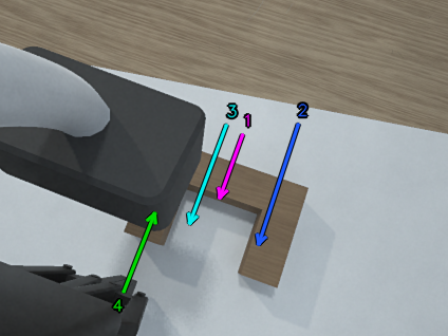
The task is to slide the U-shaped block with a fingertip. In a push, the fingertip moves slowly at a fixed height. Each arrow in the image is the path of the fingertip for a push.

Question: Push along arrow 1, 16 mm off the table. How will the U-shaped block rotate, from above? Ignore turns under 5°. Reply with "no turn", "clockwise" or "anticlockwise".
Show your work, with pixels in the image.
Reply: The push goes from (242, 135) to (219, 197).
In the image, it goes mostly down.
The center of mass is at (220, 203).
The push's line passes through the center of mass.
Pushing down, through the center of mass, slides it with almost no turn.
Answer: no turn
